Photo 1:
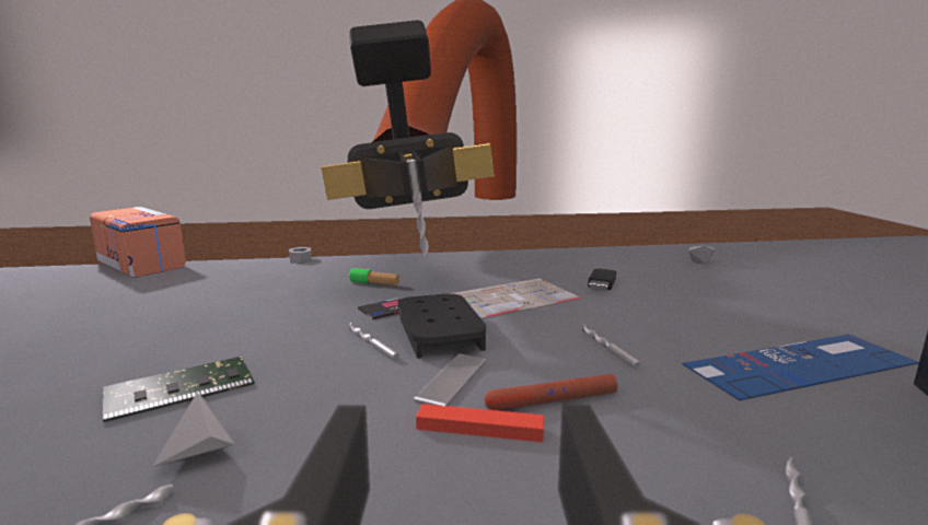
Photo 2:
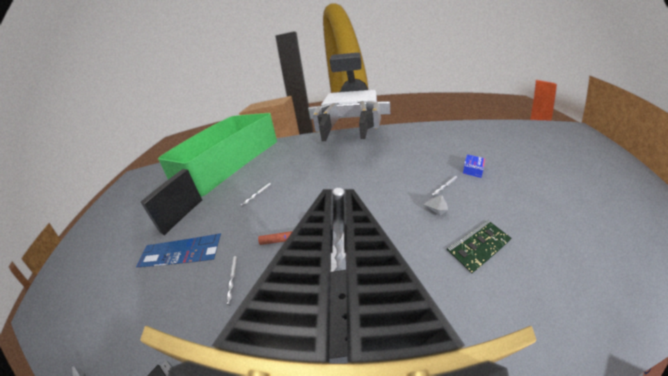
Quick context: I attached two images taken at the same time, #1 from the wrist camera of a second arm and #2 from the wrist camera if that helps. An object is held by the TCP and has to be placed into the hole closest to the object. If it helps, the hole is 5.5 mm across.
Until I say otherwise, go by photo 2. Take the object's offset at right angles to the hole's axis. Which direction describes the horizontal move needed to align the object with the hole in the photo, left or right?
Left
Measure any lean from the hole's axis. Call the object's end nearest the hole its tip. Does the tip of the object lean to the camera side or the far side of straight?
It leans to the far side, by 5°.
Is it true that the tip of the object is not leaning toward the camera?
Yes
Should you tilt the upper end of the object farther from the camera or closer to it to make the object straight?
farther
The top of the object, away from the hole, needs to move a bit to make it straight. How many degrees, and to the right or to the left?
6° to the left
